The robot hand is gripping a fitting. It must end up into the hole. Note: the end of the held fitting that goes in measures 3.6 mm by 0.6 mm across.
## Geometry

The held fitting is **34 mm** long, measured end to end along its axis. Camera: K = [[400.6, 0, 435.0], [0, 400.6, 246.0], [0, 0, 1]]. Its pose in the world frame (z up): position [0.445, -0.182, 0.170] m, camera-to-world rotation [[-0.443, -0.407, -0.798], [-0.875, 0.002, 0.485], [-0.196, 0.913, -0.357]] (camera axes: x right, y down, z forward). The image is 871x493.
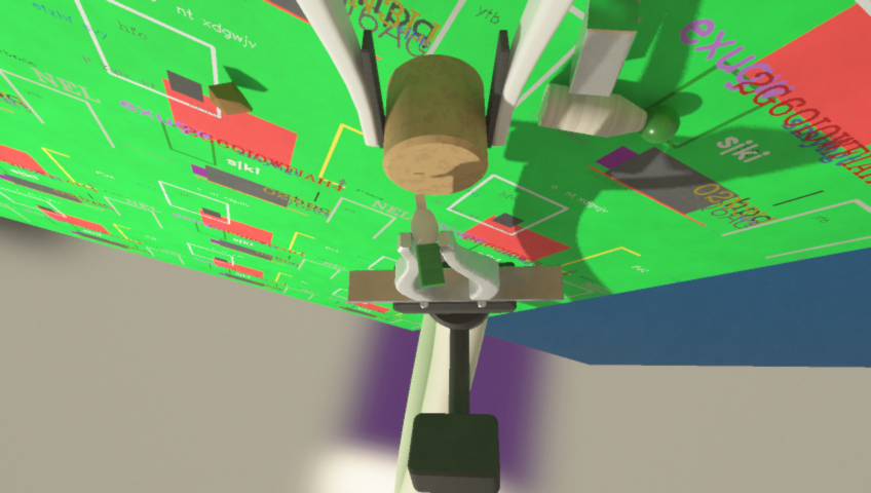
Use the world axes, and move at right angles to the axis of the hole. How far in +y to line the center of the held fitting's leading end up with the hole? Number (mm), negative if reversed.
-2.2
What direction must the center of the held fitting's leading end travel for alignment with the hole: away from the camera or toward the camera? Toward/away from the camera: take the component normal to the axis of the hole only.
Toward
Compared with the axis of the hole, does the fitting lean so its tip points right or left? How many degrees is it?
8 degrees left
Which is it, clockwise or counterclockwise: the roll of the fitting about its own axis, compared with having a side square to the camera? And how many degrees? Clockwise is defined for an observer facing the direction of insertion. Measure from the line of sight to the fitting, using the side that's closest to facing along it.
Hard to tell from this view: somewhere between 9 degrees clockwise and 34 degrees counterclockwise. I'd look again from closer, or from another side.
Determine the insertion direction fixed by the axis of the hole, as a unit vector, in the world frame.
[0.08, 0.18, -0.98]
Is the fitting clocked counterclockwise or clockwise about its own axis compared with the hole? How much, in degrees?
Hard to tell from this view: probably between 33 degrees clockwise and 11 degrees counterclockwise. I'd look again from closer, or from another side.
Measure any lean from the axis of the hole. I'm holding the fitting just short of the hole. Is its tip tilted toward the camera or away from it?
Toward the camera.
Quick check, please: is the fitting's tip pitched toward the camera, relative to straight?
Yes
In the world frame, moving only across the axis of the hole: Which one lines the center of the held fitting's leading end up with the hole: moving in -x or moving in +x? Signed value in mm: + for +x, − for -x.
4.3
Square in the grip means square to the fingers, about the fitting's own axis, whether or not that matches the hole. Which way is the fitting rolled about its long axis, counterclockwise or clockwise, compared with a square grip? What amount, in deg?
Unclear from this view: somewhere between 21 degrees clockwise and 23 degrees counterclockwise. I'd look again from closer, or from another side.
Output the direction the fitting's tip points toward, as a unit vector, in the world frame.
[0.20, 0.28, -0.94]
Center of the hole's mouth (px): (419, 173)
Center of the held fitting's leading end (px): (419, 194)
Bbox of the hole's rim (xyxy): [413, 172, 424, 174]
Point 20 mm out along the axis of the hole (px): (418, 225)
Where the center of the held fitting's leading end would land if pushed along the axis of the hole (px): (419, 180)
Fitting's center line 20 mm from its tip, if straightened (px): (418, 246)
